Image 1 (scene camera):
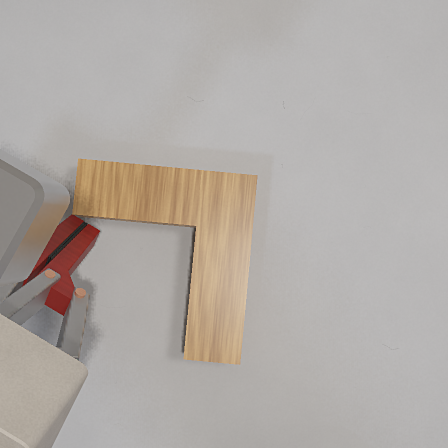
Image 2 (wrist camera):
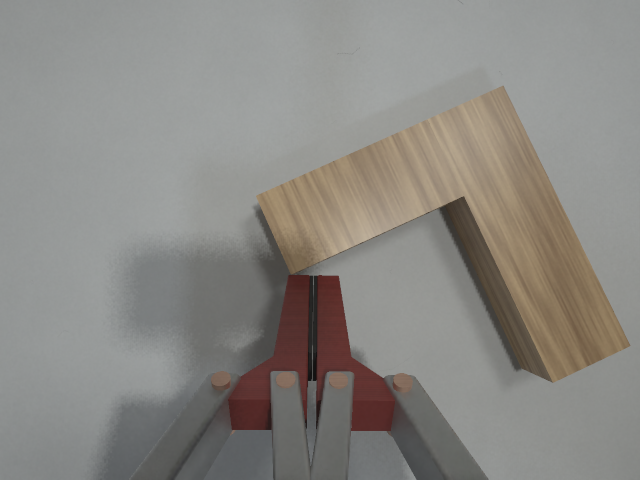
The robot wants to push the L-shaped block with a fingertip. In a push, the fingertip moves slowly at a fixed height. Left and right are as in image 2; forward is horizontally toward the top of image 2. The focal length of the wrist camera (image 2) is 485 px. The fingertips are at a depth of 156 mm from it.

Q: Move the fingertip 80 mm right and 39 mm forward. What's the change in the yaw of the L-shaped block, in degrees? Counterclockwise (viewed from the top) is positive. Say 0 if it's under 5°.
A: 0

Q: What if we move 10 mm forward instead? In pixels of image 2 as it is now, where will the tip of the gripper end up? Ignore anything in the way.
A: (313, 258)
